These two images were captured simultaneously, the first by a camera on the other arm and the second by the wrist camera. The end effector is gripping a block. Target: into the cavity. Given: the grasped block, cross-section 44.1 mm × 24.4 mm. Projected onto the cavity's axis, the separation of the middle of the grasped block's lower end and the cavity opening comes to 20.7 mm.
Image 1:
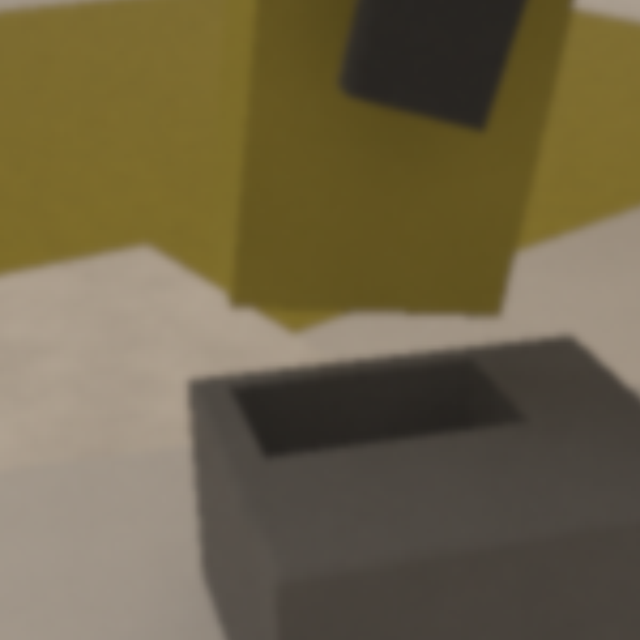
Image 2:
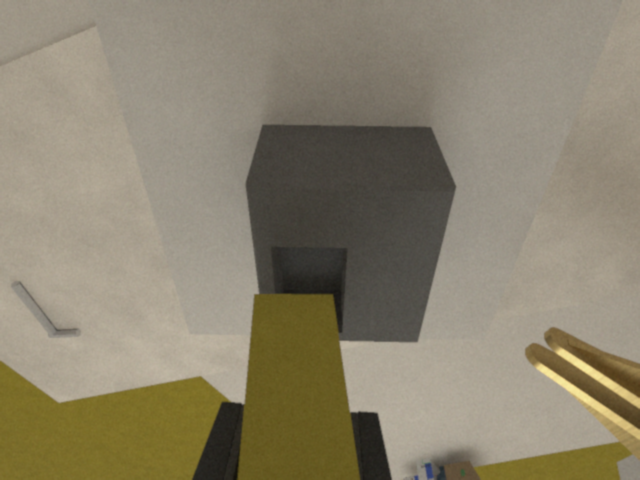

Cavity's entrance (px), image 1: (377, 404)
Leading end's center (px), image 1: (353, 279)
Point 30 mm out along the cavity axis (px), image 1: (380, 233)
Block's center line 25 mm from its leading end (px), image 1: (375, 127)
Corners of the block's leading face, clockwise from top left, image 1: (208, 240), (457, 253), (500, 318), (230, 308)
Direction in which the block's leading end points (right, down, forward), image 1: [-0.17, 0.79, 0.59]
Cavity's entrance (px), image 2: (309, 293)
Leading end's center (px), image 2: (291, 343)
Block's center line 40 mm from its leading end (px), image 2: (293, 459)
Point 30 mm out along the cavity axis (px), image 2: (306, 363)
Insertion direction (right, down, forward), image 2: [0.02, -0.64, 0.77]
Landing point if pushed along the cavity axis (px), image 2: (295, 298)
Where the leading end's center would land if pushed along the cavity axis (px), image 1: (352, 392)

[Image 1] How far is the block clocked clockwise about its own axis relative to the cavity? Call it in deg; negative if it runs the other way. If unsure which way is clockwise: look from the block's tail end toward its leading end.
4

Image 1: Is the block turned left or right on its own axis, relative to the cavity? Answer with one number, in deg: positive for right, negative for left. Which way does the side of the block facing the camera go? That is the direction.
-4

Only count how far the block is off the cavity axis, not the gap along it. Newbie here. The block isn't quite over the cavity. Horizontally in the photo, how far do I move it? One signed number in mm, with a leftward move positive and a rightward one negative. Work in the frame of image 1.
-4 mm

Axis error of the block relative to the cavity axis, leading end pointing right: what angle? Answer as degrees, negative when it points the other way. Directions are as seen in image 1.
-8

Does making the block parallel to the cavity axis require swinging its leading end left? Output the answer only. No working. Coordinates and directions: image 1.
No

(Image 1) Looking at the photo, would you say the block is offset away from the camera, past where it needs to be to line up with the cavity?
Yes

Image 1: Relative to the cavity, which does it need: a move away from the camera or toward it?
toward

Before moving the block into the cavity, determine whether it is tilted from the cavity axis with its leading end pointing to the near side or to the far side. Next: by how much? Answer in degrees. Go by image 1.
Far side, 3°

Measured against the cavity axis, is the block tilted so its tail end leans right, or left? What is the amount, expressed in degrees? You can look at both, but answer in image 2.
Right, 5°

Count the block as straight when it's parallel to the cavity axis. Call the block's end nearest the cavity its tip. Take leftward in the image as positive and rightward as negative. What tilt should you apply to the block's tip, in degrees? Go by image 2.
-5°

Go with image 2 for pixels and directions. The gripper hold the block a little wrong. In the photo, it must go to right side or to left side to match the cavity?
Right side

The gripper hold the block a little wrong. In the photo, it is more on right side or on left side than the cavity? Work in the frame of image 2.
Left side
